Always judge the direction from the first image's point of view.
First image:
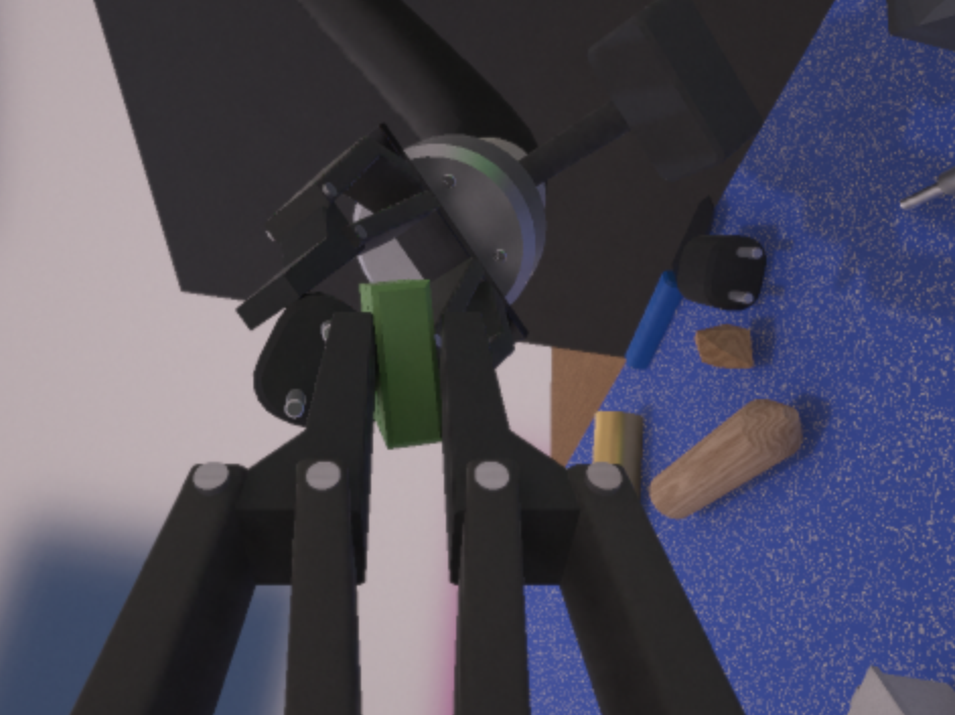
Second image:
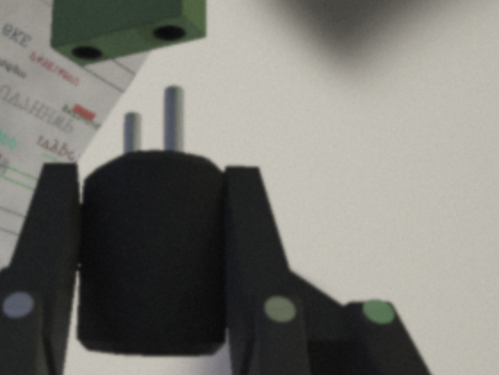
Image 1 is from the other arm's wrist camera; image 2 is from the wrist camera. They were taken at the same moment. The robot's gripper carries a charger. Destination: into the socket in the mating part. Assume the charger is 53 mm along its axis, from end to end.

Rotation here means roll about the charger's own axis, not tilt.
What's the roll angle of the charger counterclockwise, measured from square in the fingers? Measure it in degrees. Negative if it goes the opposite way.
28
